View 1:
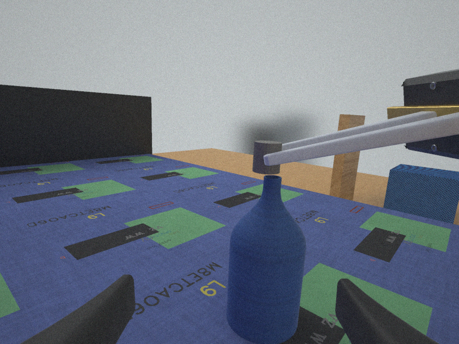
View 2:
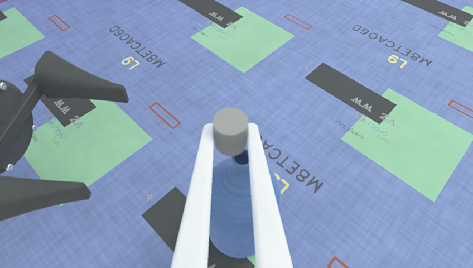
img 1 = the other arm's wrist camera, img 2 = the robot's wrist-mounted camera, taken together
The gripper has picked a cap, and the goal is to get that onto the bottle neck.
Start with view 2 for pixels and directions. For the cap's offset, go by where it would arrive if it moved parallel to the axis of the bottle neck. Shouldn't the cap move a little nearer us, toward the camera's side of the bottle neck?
Yes
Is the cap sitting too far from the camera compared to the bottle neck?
Yes
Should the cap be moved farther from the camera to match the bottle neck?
No
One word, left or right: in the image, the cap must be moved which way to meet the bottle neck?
right
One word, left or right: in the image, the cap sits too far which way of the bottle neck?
left
